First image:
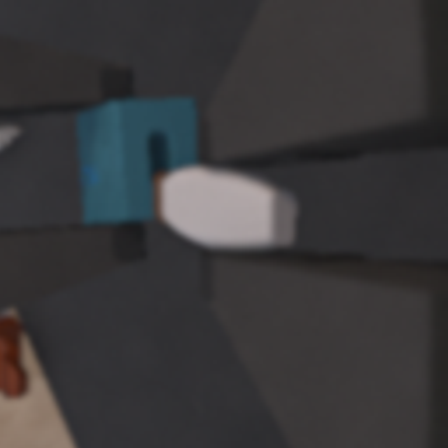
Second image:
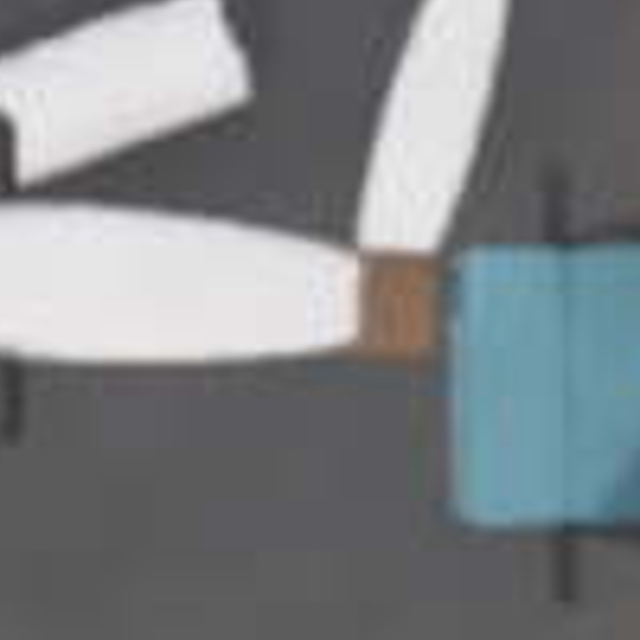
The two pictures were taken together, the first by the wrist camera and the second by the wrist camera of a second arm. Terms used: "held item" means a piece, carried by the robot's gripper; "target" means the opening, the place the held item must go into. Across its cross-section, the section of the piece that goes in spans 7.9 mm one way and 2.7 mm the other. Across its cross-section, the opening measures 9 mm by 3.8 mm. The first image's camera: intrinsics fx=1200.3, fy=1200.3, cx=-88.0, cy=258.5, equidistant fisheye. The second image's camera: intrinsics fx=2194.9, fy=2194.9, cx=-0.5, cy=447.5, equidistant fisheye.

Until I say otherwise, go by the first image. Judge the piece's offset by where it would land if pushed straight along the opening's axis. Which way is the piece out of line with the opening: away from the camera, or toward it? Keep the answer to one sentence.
It is out of line toward the camera.

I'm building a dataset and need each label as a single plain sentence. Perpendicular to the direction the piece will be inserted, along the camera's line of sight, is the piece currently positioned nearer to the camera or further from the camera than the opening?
It is positioned nearer to the camera.

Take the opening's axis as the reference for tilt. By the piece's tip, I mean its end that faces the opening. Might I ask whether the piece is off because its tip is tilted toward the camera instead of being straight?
No

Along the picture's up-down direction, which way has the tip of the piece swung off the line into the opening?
Upward

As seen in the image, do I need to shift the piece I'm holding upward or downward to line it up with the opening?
upward

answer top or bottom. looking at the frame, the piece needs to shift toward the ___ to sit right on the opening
top
